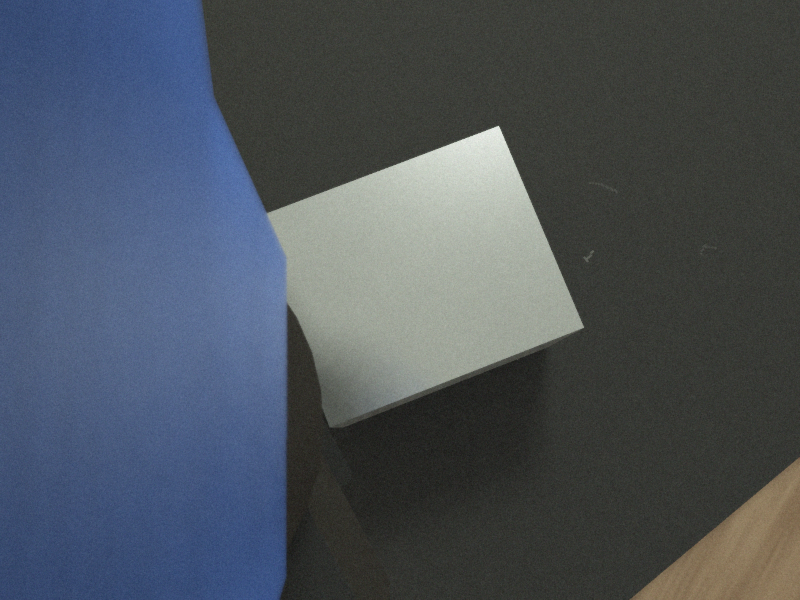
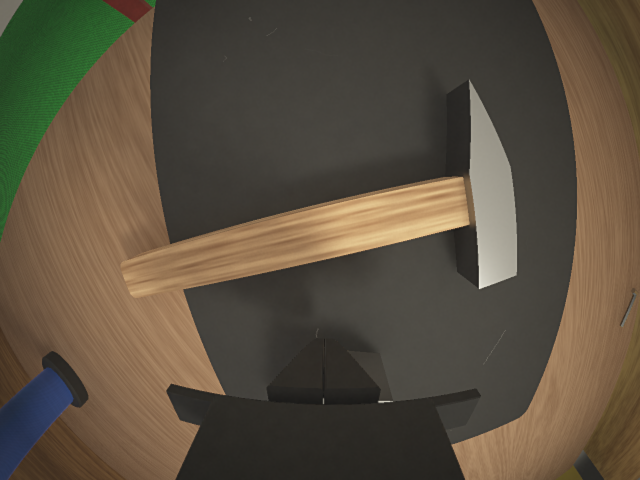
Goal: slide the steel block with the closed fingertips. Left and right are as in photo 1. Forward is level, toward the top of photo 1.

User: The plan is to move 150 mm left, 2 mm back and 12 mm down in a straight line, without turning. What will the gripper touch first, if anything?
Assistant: The hammer
